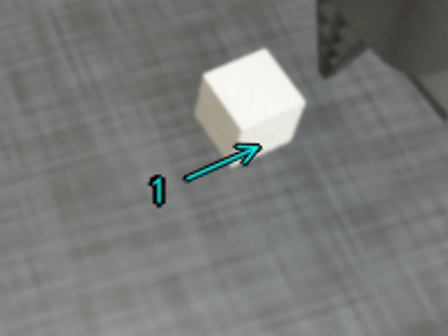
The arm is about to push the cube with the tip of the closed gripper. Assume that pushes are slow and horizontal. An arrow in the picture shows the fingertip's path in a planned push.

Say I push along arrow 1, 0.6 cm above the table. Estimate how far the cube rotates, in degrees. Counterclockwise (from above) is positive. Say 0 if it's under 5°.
23
